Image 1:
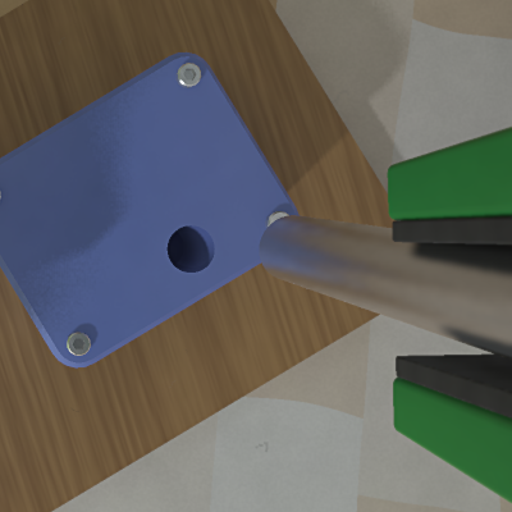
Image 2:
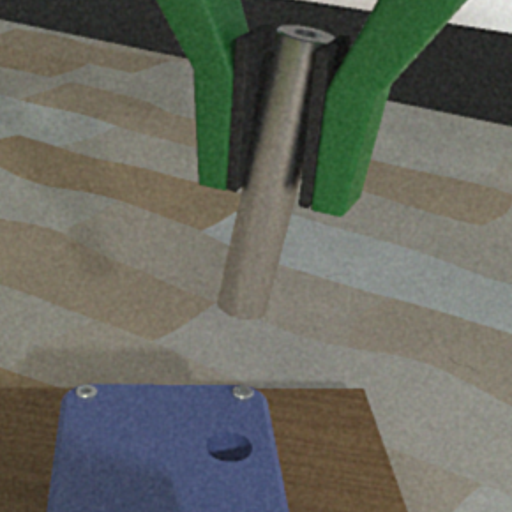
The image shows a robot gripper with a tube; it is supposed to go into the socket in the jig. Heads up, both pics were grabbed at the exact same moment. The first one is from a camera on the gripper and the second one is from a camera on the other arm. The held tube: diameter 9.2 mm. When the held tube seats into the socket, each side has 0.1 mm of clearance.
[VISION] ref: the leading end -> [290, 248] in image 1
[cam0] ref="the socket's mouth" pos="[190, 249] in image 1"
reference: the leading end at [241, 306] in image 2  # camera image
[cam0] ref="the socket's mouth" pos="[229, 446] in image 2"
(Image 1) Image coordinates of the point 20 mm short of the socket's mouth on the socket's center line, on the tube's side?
[234, 252]
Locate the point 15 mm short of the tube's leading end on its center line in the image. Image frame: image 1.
[372, 267]
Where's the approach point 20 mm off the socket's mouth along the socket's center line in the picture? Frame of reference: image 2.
[235, 365]
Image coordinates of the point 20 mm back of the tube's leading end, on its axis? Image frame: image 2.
[265, 206]
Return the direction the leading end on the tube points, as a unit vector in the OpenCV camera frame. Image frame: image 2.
[-0.15, 0.81, 0.57]
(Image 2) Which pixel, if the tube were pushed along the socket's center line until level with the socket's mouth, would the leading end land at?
[231, 436]
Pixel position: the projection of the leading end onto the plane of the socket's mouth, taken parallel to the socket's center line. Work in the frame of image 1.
[206, 243]
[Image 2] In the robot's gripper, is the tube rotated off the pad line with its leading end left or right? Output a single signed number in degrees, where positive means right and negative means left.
-6.9
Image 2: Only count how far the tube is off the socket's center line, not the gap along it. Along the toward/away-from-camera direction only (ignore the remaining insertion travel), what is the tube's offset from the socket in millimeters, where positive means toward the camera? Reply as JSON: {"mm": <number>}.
{"mm": -3.2}
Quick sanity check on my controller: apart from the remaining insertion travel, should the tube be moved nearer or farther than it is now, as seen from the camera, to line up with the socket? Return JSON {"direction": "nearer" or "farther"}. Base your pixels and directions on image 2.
{"direction": "nearer"}
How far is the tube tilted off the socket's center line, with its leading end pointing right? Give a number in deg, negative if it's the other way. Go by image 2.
-7.8
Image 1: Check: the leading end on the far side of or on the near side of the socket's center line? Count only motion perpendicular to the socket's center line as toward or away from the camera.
far side
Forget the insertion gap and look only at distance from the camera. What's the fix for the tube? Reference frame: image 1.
Move it toward the camera.
